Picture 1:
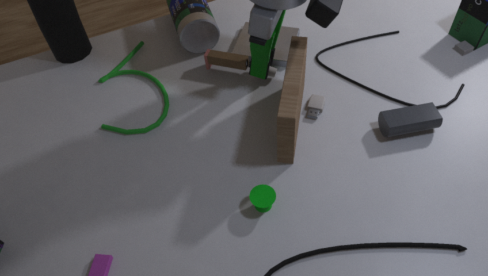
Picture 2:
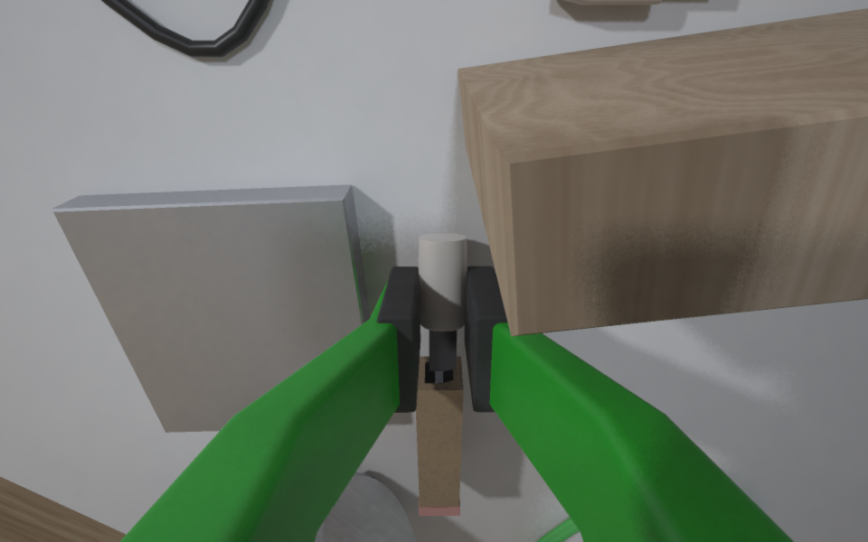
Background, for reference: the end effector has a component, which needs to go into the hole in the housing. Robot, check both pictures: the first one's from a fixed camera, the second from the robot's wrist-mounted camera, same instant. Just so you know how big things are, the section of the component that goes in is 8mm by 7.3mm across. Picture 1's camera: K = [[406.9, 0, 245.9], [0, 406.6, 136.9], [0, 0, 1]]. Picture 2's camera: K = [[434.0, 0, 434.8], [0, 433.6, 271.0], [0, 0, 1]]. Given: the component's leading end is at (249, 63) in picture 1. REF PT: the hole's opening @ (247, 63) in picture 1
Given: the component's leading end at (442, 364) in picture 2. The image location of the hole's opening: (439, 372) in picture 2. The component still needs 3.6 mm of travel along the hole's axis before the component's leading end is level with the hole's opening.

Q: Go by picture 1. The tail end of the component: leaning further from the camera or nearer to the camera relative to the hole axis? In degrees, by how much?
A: 10 degrees further
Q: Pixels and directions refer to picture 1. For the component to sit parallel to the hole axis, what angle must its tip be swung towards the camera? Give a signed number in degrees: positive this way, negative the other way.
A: -10
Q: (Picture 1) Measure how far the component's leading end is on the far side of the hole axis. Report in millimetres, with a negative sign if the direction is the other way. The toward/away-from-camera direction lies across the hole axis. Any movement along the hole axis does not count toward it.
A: -1.2
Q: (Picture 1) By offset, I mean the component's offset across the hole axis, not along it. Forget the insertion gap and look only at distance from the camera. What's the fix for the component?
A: Move it away from the camera.
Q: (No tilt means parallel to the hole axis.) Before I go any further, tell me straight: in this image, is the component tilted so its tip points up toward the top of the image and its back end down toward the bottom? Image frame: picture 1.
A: Yes
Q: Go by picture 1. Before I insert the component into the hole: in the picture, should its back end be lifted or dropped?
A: Lifted
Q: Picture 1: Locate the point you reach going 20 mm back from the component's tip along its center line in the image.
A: (264, 69)
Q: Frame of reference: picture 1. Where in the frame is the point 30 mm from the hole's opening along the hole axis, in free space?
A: (269, 67)
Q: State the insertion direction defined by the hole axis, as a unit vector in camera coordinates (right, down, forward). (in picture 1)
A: [-0.95, -0.21, 0.24]
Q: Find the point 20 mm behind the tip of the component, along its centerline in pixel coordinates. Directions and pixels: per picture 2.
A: (442, 295)
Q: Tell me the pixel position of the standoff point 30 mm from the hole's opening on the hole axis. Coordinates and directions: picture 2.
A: (438, 280)
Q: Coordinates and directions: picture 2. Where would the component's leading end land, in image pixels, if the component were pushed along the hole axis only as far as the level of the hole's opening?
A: (442, 374)
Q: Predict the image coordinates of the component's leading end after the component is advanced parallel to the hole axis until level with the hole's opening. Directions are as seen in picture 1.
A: (246, 63)
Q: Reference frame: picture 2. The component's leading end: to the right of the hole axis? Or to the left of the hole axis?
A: Right
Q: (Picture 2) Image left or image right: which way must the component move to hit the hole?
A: Image left
